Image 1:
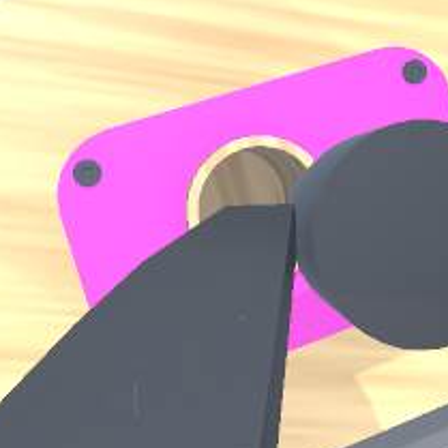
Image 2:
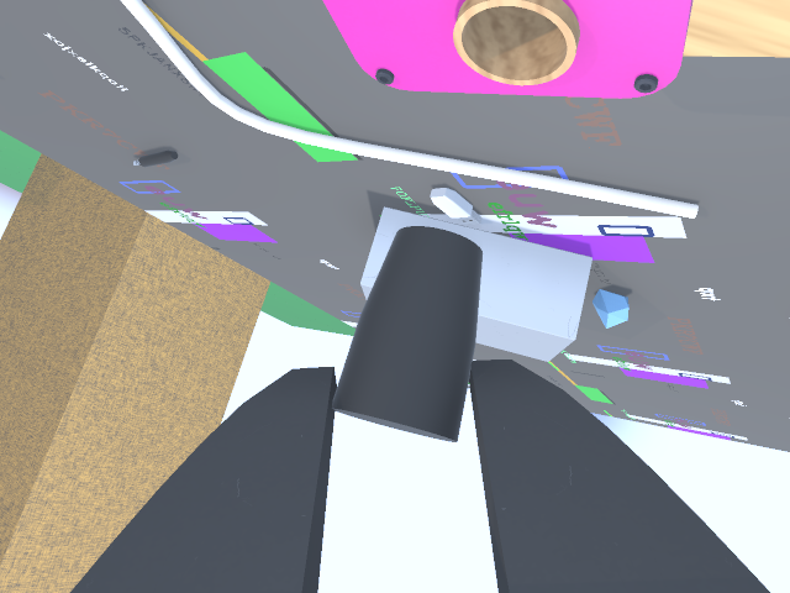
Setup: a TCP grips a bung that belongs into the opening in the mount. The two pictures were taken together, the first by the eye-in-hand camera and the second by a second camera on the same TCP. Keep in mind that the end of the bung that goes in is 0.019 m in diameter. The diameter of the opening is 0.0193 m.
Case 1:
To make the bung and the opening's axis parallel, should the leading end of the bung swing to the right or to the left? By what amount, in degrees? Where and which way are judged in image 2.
Right, 1°
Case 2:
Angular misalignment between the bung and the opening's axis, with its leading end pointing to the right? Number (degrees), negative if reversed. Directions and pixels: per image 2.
-1
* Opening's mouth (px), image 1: (260, 208)
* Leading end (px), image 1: (347, 218)
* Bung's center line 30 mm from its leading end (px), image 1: (425, 233)
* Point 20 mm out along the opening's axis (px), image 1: (285, 213)
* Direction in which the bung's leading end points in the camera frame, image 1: [-0.28, 0.08, 0.96]
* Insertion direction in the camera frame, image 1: [-0.30, 0.08, 0.95]
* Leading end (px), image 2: (438, 245)
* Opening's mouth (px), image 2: (513, 46)
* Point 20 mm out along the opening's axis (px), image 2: (487, 141)
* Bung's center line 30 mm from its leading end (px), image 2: (393, 423)
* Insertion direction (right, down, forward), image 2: [0.27, -0.93, 0.24]
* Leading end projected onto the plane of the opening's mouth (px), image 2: (495, 43)
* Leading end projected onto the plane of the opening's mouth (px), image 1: (281, 206)
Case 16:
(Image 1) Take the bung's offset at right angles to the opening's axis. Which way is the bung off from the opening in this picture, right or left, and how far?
Right, 3.2 mm
